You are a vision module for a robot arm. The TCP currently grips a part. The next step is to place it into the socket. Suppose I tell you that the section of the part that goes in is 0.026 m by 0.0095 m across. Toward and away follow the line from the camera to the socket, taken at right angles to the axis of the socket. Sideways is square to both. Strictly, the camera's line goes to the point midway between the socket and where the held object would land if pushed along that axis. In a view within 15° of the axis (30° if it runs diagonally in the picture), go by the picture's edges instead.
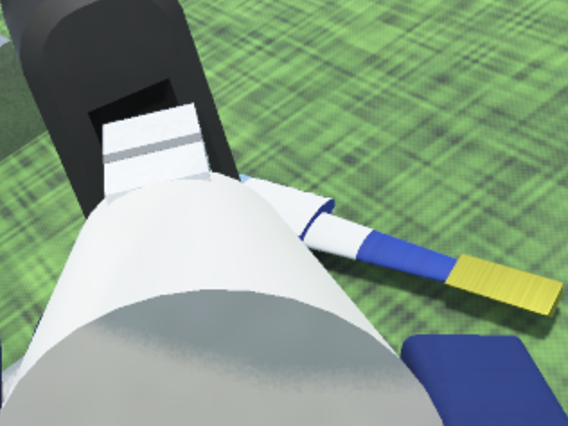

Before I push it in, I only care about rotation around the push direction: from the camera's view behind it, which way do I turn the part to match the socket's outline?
Counterclockwise

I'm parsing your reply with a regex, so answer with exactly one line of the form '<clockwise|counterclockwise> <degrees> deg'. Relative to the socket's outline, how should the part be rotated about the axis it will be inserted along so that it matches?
counterclockwise 4 deg

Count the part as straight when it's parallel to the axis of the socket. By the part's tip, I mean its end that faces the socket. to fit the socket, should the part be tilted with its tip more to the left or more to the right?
left

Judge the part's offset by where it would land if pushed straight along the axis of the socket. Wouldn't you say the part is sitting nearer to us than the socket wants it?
Yes

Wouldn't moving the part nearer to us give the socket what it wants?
No
